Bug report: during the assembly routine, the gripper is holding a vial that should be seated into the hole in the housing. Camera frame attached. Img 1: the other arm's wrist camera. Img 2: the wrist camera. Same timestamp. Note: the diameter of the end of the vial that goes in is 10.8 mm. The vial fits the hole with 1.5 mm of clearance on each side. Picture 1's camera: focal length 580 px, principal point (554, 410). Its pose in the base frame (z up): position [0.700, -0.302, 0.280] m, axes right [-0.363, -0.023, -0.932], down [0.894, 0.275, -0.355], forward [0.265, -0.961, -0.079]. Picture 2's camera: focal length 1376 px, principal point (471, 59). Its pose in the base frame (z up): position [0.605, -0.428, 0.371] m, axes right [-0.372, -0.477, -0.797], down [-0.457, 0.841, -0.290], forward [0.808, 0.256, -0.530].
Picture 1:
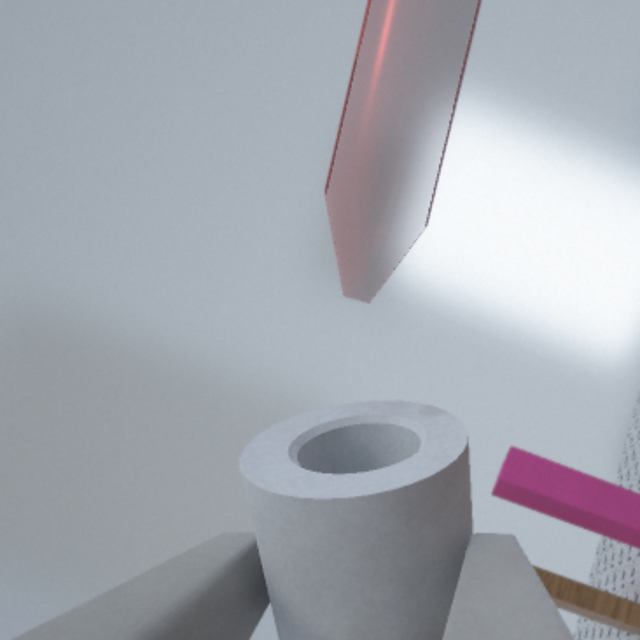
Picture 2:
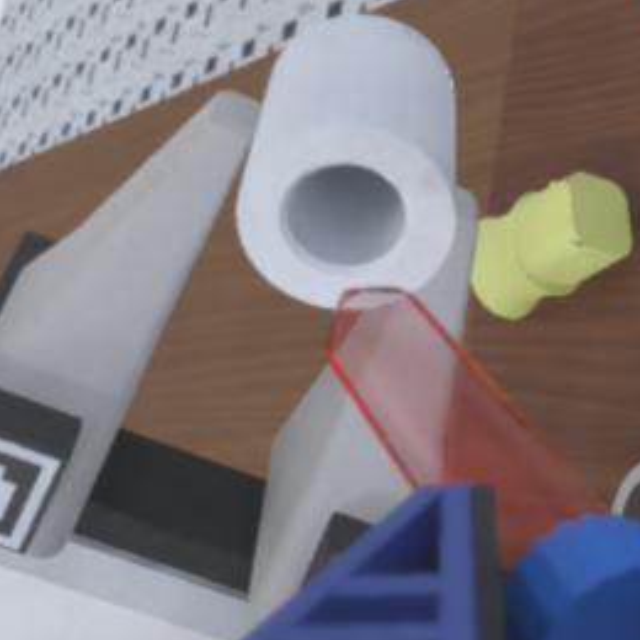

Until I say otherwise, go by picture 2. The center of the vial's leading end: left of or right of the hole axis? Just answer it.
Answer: Right

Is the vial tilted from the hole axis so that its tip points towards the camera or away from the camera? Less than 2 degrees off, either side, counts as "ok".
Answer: Away

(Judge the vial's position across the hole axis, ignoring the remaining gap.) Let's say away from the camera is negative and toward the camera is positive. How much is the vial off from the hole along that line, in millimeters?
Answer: +1 mm

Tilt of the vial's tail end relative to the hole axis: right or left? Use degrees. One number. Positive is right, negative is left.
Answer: 19

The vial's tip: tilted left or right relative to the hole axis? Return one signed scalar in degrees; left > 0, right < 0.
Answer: 19
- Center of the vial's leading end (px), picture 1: (356, 299)
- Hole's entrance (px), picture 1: (359, 441)
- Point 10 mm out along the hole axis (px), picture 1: (349, 358)
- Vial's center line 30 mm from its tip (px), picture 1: (422, 16)
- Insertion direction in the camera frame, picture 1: [-0.01, 0.92, 0.39]
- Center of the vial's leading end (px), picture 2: (350, 300)
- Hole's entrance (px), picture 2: (346, 219)
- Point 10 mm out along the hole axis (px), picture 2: (339, 269)
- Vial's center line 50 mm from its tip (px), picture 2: (557, 569)
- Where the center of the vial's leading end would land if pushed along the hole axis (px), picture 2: (359, 216)
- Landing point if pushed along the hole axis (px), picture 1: (373, 437)

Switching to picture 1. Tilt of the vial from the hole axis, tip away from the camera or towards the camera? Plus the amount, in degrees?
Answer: Towards, 14 degrees

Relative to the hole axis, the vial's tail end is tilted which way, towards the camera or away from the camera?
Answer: Away
